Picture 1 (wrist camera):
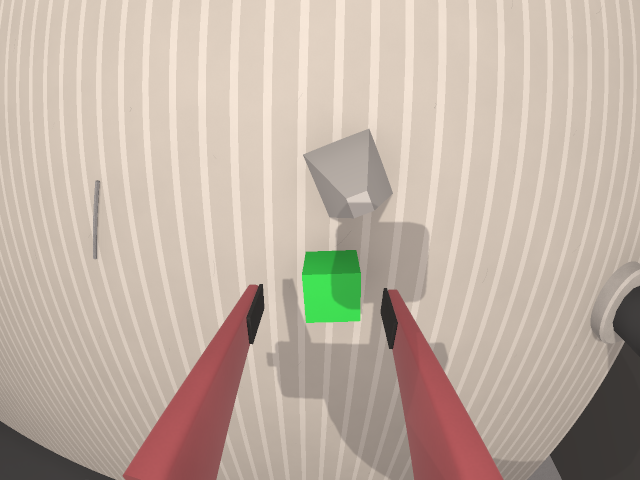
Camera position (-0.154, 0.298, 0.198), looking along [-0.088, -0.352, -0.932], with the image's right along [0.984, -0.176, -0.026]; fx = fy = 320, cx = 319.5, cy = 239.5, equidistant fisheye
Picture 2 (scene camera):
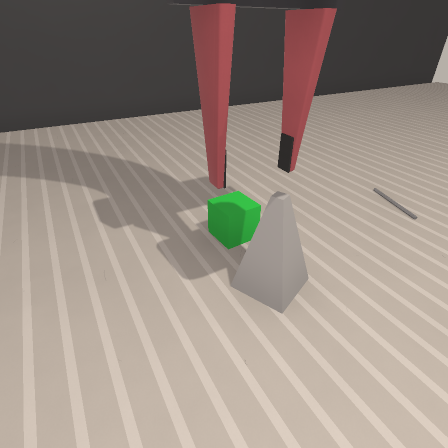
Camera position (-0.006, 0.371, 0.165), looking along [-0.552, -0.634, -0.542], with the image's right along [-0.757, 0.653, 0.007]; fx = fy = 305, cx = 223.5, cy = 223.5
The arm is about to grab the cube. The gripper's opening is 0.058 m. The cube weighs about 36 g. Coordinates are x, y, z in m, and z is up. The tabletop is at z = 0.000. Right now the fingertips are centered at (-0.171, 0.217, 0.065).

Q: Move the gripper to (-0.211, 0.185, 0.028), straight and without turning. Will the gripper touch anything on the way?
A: Yes

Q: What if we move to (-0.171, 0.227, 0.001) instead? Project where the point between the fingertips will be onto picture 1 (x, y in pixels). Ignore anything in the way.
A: (322, 234)

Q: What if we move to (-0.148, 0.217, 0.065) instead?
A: (369, 291)
